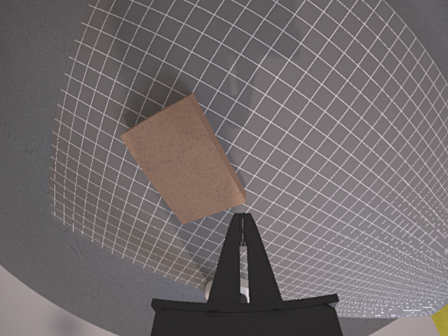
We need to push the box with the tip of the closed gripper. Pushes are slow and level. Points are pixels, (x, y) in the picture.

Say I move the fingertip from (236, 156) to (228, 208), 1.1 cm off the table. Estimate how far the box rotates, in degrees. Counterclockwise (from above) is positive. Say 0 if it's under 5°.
-19
